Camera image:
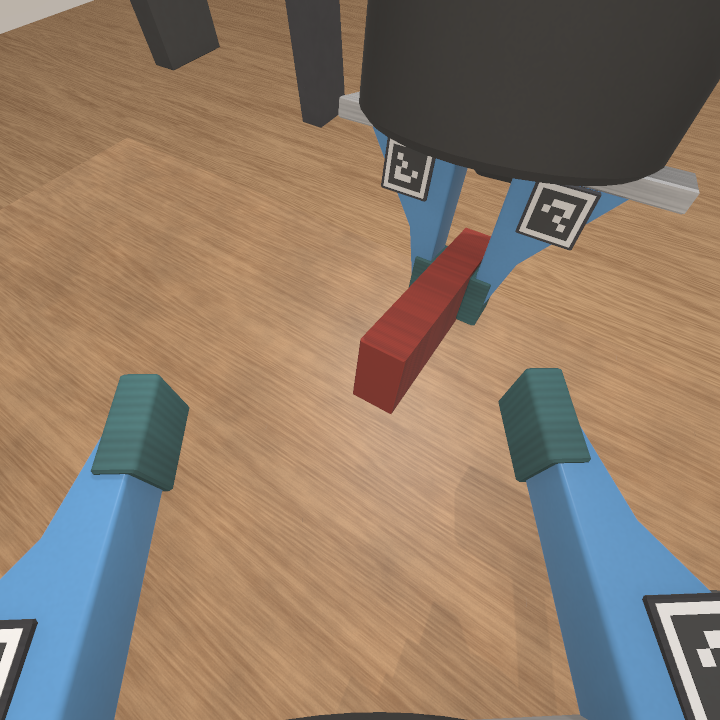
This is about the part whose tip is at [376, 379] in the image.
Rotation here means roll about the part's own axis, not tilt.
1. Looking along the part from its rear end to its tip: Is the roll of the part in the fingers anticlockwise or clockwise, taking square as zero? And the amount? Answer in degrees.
0 degrees
